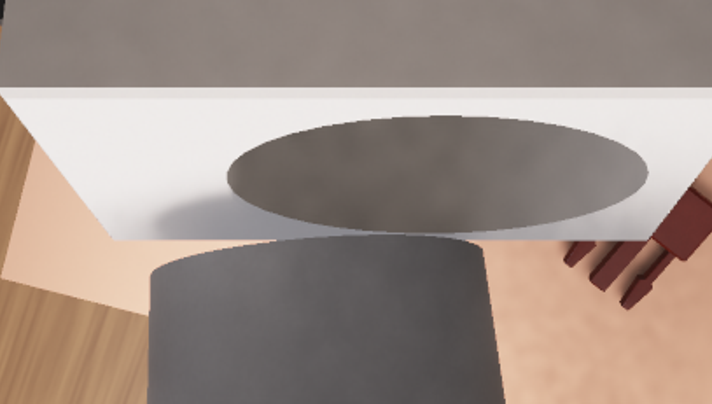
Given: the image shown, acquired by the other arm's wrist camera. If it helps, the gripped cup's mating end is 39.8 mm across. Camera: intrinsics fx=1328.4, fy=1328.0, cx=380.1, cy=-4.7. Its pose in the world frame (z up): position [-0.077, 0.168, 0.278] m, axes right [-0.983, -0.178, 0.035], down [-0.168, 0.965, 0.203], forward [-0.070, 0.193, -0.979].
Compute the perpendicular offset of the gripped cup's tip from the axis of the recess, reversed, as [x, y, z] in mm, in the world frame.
[-10.5, -14.0, 17.1]

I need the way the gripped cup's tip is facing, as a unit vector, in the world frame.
[0.21, -0.82, -0.53]

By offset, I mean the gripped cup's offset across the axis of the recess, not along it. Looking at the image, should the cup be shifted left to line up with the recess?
No

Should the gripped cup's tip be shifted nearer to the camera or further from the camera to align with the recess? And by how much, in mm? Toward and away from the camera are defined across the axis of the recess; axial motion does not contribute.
Nearer, 20 mm

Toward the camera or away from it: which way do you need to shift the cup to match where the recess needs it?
Toward

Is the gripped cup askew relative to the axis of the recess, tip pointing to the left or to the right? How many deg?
Left, 4.6°

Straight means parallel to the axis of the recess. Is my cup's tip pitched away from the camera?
No.

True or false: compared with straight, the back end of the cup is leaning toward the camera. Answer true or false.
false

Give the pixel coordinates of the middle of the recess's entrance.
[436, 182]

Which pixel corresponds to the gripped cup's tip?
[318, 266]

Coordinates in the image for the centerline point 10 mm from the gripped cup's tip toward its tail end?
[323, 352]

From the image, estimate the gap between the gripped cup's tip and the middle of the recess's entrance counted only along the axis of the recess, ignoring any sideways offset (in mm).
4 mm

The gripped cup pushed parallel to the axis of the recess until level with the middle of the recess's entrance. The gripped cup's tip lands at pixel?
[318, 229]

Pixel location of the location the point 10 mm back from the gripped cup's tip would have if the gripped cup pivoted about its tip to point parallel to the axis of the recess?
[316, 351]

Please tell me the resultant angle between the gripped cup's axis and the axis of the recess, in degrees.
5.9°
